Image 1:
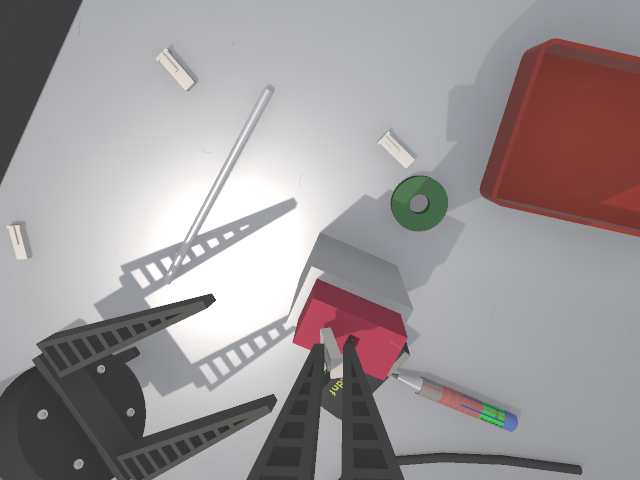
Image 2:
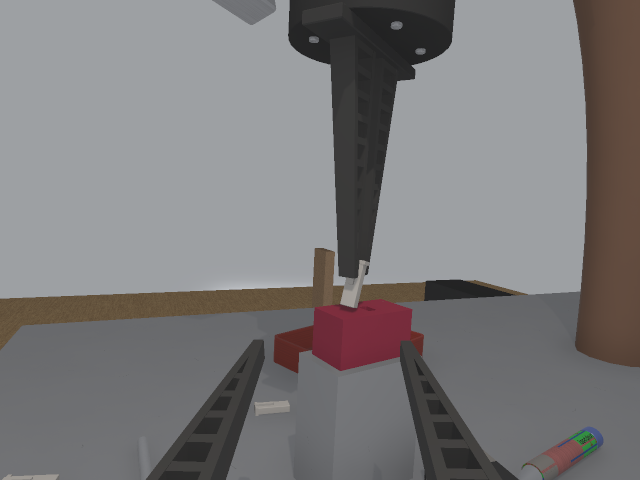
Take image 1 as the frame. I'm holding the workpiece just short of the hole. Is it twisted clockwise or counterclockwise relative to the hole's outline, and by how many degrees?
Counterclockwise, 25 degrees.
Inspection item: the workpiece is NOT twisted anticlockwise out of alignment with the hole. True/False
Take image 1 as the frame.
False
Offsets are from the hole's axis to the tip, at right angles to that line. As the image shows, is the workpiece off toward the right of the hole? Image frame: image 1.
No
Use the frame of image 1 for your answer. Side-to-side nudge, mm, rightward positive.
12.0 mm
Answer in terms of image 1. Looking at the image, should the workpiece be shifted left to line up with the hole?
No
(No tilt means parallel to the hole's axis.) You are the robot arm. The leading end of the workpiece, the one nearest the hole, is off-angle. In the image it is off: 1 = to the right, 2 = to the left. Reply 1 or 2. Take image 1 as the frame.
2
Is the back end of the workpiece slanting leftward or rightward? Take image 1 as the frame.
It slants rightward.
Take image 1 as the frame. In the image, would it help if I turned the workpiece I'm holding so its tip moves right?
Yes
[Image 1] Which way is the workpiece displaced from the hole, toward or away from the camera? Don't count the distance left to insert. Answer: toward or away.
toward
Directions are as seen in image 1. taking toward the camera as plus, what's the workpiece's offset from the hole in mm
+5.1 mm
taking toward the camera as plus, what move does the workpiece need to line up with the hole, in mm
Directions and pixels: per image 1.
-5.1 mm
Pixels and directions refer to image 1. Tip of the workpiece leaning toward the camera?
Yes
